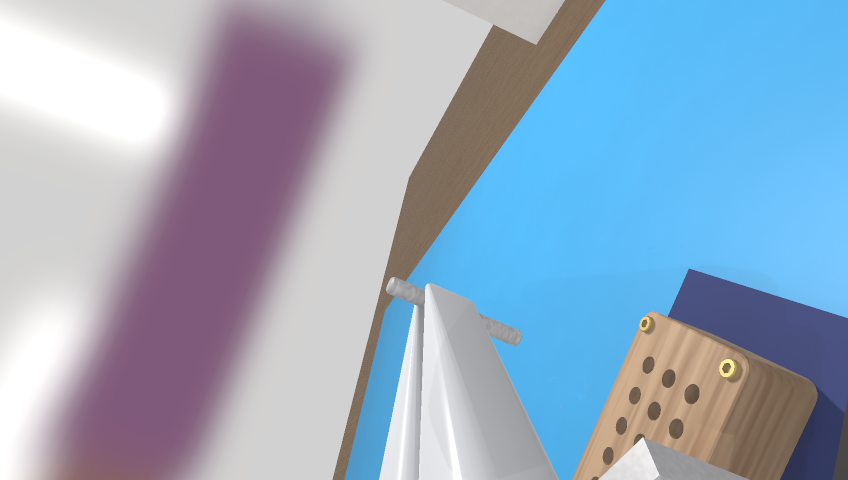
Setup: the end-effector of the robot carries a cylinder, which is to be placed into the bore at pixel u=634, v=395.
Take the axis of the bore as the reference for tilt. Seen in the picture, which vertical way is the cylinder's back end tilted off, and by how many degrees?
Up, 3°

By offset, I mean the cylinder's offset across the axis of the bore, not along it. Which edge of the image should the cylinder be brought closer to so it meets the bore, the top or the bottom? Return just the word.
bottom

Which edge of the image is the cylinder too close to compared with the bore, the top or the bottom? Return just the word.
top

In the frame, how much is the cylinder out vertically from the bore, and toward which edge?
5 mm, toward the top edge

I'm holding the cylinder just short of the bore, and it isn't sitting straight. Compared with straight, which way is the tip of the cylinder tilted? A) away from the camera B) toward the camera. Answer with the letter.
A

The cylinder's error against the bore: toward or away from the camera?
Toward

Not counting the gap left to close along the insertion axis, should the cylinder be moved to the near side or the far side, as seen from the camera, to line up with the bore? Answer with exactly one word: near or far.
far

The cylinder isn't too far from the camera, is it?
No, it isn't.
